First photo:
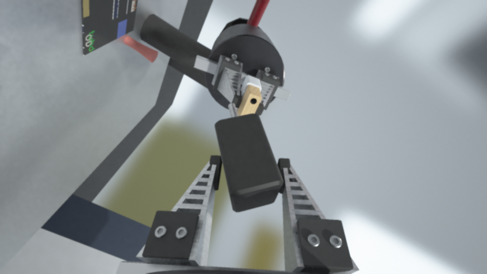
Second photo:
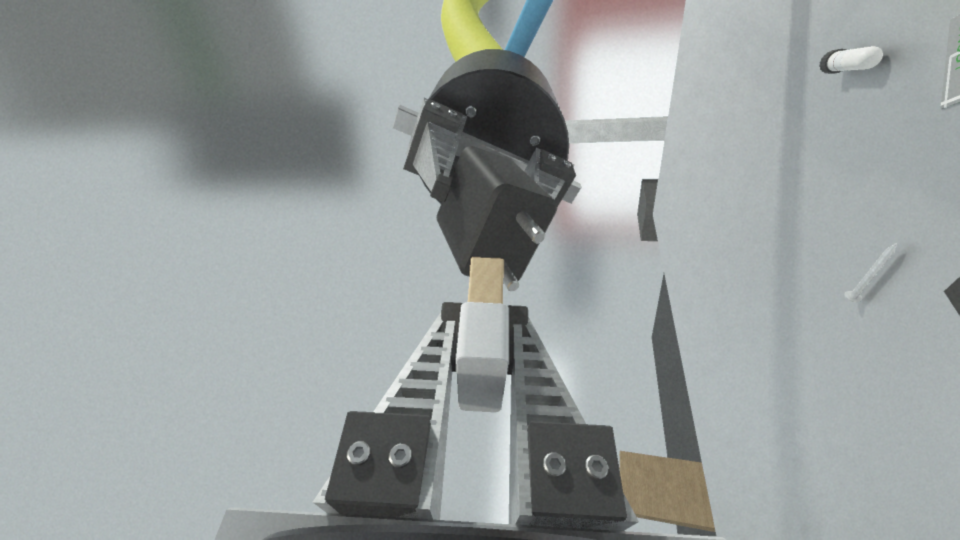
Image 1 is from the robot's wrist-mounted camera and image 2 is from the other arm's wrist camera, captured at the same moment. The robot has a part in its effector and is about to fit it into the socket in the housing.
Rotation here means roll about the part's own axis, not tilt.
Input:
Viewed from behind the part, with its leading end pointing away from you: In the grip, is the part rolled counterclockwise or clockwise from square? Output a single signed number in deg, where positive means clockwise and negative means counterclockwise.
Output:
0
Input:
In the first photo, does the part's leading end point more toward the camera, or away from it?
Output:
away
